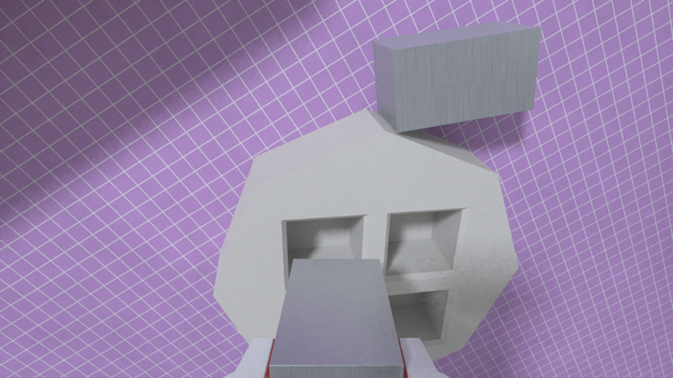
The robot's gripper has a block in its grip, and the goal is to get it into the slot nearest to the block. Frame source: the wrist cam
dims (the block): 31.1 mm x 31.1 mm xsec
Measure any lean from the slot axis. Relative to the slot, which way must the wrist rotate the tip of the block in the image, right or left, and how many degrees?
Left, 7 degrees

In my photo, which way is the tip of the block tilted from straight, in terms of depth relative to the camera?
Away from the camera

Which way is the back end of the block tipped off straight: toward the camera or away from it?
The back end is tipped toward the camera.

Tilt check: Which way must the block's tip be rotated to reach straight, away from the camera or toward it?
The tip must be rotated 12° toward the camera.
